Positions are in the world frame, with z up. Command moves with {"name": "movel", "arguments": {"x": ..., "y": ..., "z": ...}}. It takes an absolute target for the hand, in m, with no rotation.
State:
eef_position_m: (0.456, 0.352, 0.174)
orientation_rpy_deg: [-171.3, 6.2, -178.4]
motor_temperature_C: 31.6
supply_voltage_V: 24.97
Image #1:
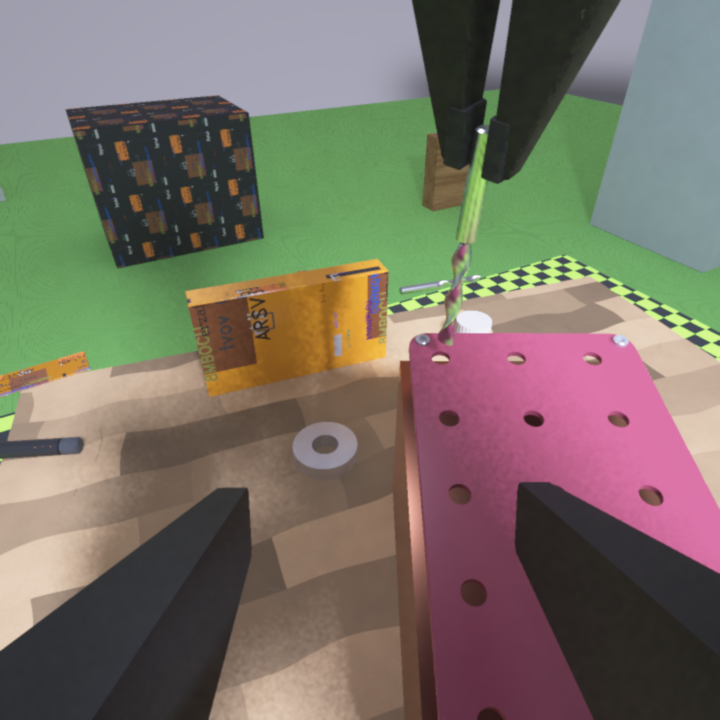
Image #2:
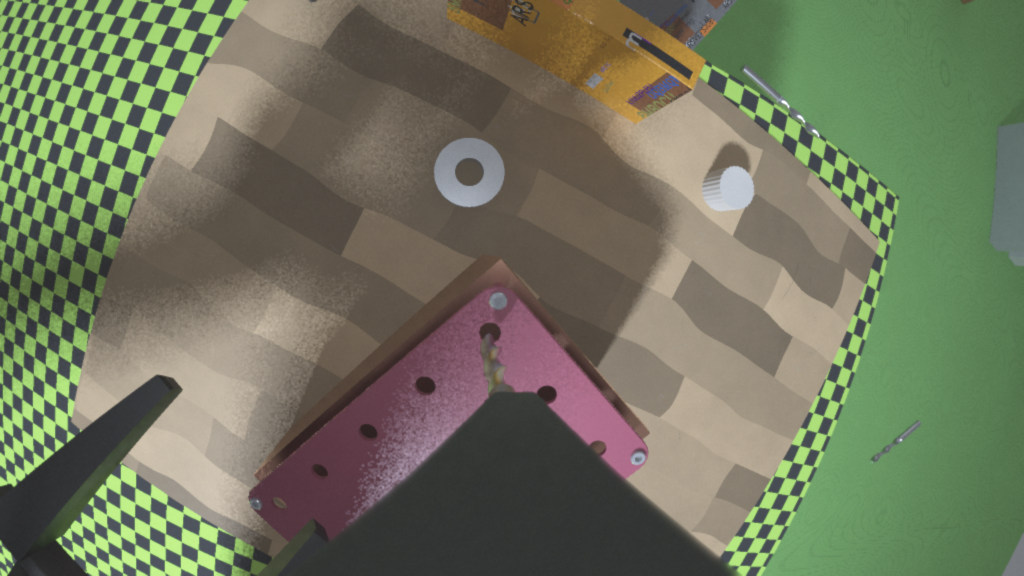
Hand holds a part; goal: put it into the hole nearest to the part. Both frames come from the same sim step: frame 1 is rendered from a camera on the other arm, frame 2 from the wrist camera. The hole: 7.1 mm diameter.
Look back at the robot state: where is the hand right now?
(0.456, 0.352, 0.174)
